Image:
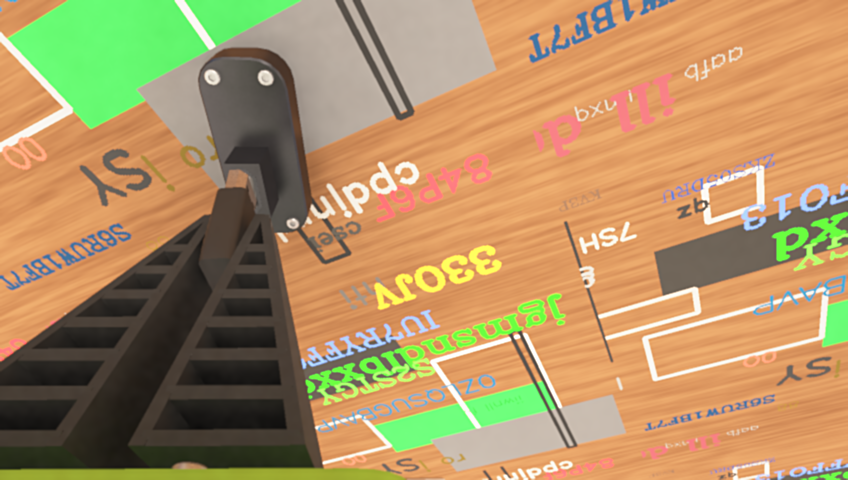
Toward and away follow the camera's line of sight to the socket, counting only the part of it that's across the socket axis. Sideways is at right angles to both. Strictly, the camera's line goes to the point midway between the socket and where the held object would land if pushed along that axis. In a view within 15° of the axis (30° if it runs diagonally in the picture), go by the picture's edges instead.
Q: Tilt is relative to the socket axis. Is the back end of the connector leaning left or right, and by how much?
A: Right, 10°

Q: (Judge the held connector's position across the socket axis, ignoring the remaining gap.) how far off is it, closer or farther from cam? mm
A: closer, 9.5 mm

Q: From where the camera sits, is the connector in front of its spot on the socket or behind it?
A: in front

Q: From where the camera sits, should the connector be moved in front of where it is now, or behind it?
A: behind

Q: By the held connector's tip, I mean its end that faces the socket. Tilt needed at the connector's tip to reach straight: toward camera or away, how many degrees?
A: Away, 5°

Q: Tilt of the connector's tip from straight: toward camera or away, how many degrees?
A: Toward, 5°

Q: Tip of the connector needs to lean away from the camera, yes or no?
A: Yes
